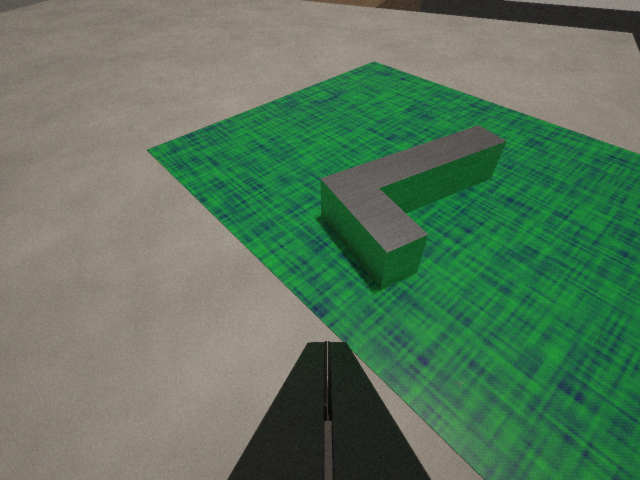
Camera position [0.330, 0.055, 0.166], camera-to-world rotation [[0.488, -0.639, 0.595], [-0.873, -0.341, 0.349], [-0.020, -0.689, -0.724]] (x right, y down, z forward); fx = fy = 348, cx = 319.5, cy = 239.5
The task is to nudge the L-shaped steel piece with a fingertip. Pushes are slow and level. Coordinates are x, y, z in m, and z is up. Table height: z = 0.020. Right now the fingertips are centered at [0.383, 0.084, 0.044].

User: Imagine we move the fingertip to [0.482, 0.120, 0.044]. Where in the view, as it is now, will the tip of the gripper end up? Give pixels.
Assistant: [354, 179]

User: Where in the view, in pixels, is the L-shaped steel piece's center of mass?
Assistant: [406, 191]

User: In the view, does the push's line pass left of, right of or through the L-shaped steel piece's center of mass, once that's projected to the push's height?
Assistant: Left of it

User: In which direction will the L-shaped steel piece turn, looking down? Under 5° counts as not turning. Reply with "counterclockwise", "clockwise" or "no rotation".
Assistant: clockwise

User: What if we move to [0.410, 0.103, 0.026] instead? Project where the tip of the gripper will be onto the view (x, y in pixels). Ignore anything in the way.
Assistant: [320, 300]

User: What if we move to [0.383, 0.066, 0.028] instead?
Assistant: [368, 387]
